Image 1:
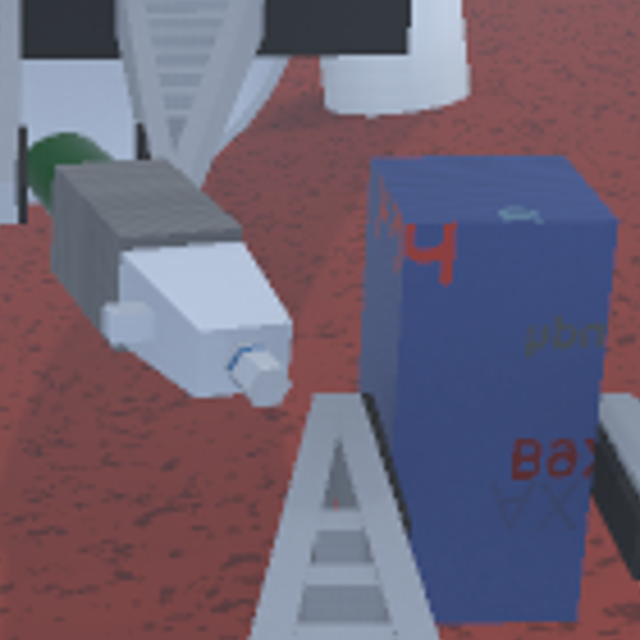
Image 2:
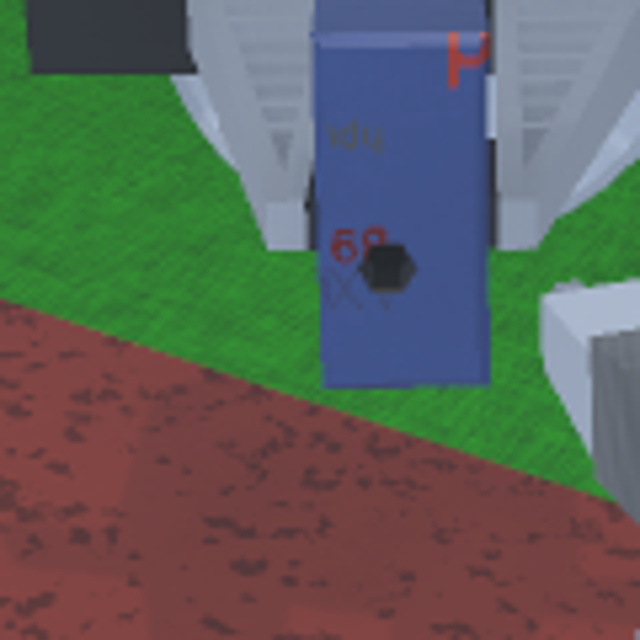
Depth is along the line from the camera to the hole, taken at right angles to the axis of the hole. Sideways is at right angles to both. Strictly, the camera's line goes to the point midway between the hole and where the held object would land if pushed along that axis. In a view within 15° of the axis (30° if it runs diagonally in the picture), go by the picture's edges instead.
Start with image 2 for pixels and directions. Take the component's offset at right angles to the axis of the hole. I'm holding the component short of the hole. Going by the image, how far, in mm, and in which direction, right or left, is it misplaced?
15.7 mm, right
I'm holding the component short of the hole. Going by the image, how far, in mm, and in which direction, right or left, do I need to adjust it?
15.7 mm, left
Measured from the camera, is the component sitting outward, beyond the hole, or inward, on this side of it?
Outward
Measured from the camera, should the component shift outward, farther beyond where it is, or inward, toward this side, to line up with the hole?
Inward
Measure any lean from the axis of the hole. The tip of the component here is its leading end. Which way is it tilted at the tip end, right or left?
left
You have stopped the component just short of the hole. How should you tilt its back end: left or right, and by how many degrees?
Left, 16°
